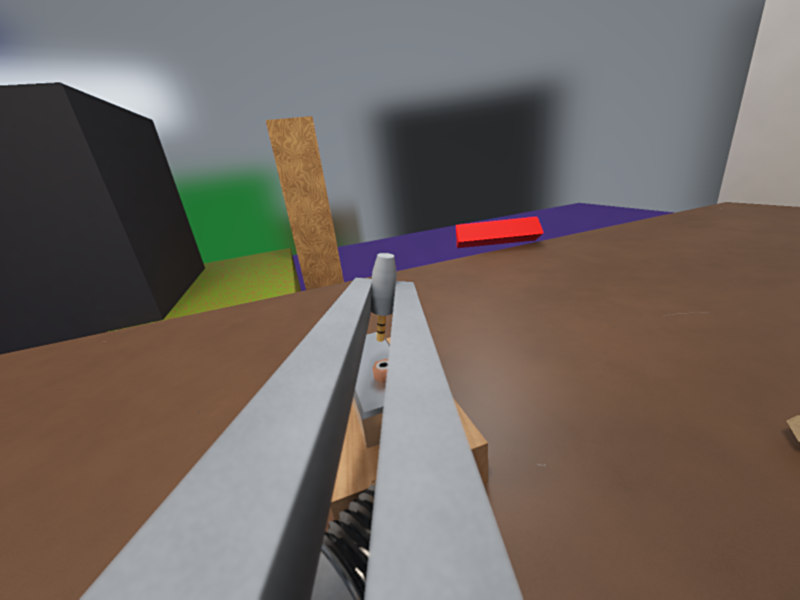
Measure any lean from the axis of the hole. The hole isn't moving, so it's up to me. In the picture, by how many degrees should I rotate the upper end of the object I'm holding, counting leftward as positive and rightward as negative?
11.0°
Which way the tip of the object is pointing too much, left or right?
It points too much to the left.
